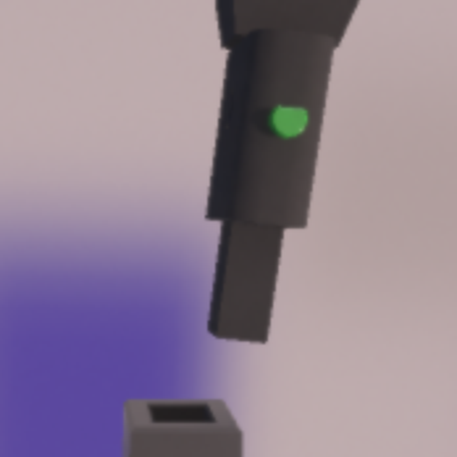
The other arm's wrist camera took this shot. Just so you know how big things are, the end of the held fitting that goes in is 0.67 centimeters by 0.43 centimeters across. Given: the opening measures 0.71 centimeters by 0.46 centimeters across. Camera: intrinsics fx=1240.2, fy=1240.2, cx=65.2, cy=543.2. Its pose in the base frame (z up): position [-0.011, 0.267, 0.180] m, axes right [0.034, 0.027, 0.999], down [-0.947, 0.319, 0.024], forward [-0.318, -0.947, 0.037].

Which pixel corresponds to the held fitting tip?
(236,337)
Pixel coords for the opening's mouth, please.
(180,412)
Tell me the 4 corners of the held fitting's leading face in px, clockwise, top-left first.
(206,331), (254,336), (267,344), (216,338)
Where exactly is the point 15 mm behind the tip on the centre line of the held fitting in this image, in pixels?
(262,156)
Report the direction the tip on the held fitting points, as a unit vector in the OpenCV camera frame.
[-0.11, 0.96, 0.25]
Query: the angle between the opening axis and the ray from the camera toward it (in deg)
77.5
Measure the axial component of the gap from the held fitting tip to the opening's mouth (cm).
0.47
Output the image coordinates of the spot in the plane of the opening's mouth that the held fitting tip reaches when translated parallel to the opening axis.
(233,391)
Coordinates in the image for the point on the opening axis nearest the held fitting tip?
(182,354)
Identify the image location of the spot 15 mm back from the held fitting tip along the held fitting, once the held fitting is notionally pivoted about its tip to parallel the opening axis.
(243,155)
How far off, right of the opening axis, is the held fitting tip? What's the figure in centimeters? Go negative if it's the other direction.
0.44
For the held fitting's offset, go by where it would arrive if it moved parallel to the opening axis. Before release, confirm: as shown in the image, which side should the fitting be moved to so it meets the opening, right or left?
Left
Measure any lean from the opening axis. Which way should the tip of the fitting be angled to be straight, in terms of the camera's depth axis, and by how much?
Away from the camera, 4.7°
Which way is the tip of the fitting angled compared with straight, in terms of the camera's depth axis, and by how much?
Toward the camera, 4.7°
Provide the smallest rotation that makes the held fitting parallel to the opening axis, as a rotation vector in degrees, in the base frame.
[0, 6, 4]
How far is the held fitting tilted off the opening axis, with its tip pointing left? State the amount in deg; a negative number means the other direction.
5.8
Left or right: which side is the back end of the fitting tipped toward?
Right
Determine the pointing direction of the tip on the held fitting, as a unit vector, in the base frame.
[-0.99, 0.07, -0.08]
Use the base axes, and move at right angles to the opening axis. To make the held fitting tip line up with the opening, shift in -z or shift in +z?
-z
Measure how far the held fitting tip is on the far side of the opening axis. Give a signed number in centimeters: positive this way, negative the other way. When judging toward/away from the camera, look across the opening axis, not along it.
0.90
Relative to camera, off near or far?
Far
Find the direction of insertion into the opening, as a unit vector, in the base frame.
[-1.00, 0.00, 0.03]
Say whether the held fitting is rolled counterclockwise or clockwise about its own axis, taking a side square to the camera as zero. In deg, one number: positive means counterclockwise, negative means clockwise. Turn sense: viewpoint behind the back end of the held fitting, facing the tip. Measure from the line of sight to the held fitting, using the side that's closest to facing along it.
8.8
